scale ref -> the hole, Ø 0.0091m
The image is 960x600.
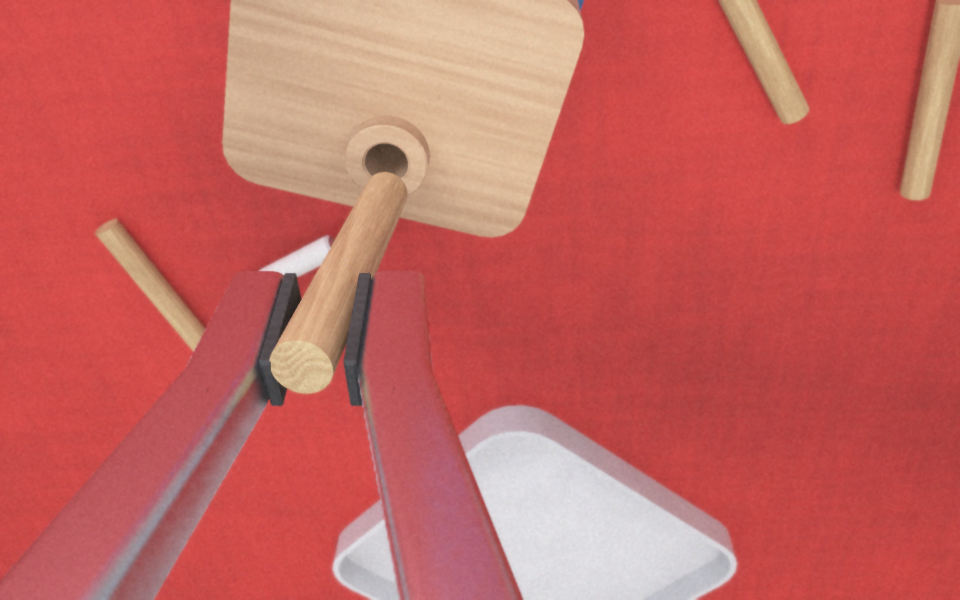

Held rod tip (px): (386, 192)
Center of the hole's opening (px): (386, 164)
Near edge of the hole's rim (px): (391, 145)
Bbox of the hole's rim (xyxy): [364, 144, 407, 183]
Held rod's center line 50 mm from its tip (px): (321, 326)
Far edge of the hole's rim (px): (381, 182)
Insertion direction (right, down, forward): [0.03, -0.61, 0.79]
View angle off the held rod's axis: 25°
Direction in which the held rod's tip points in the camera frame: [0.08, -0.50, 0.86]
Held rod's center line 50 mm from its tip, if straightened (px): (343, 362)
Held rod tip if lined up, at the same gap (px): (378, 193)
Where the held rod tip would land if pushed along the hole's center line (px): (393, 163)

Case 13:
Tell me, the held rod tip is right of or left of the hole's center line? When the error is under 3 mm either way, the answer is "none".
none

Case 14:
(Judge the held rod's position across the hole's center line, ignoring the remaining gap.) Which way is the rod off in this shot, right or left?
It's off to the right.

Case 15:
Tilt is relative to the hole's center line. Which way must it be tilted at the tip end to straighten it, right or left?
left

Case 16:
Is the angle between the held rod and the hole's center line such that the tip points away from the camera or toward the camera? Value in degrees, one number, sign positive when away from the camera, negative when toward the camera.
6

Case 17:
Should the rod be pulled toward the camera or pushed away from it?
pushed

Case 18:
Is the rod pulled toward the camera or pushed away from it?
pulled
